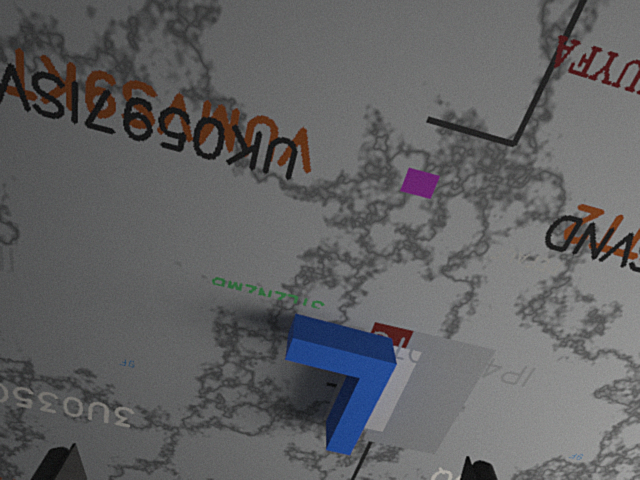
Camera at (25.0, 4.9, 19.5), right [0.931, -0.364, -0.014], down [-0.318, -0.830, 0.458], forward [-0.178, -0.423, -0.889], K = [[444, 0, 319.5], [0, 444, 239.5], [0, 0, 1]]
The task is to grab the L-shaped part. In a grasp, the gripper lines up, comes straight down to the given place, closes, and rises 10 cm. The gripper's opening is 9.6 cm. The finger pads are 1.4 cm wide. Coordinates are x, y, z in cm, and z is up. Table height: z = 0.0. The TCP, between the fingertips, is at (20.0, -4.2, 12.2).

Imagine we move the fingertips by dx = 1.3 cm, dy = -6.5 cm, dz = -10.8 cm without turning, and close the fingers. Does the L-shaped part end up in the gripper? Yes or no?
Yes
